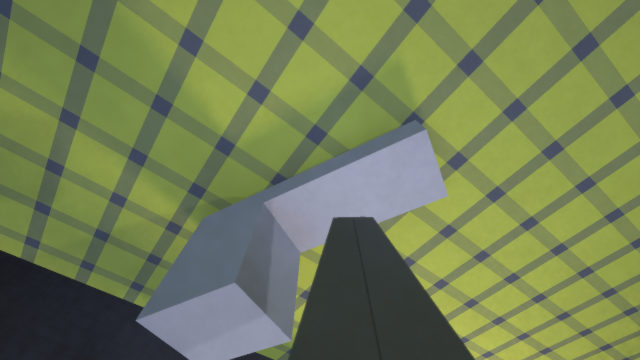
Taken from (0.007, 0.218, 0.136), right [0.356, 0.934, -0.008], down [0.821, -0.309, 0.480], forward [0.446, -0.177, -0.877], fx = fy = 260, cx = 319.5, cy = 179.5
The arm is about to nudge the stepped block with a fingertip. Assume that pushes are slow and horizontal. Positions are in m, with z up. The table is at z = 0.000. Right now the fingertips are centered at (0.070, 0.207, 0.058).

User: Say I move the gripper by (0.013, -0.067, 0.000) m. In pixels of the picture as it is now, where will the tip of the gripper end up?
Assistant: (217, 289)

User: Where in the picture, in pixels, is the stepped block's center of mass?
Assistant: (273, 244)

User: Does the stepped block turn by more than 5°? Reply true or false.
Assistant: true

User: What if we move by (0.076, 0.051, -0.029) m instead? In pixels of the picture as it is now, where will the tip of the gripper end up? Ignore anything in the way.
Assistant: (471, 268)

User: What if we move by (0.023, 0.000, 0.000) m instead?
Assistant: (369, 267)

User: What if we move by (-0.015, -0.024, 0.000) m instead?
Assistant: (276, 214)

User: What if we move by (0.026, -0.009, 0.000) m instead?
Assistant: (350, 277)

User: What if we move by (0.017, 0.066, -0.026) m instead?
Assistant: (497, 176)

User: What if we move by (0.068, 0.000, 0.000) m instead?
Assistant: (393, 328)

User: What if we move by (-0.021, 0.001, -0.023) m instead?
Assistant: (332, 153)
